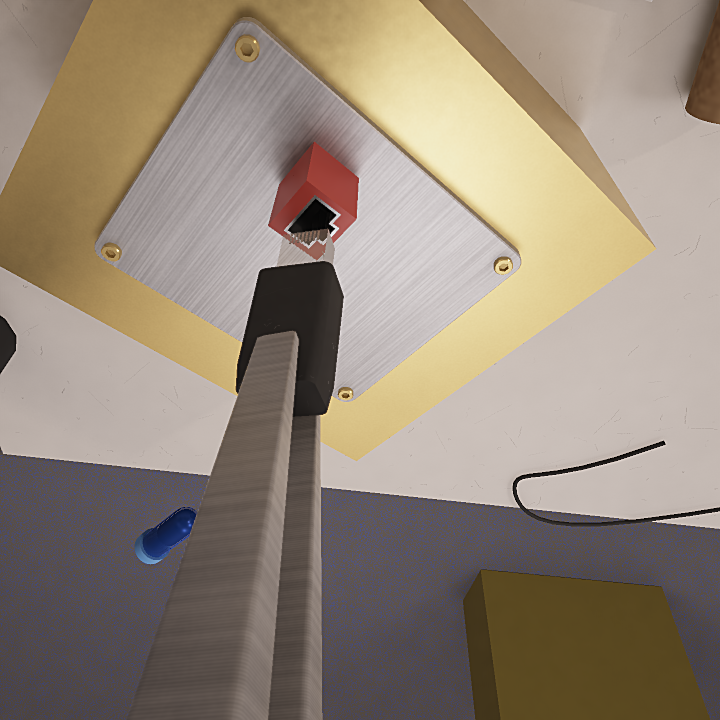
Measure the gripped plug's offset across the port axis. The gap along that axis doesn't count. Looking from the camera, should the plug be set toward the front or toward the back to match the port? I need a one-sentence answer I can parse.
It should be set toward the front.

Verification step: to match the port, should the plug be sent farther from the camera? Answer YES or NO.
NO

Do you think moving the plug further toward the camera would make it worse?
No

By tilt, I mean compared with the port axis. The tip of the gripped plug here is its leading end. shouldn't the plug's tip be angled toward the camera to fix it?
no

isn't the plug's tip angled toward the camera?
yes

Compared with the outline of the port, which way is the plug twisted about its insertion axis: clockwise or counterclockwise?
It's twisted clockwise.

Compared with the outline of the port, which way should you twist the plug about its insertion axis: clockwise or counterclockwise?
Twist it counterclockwise.
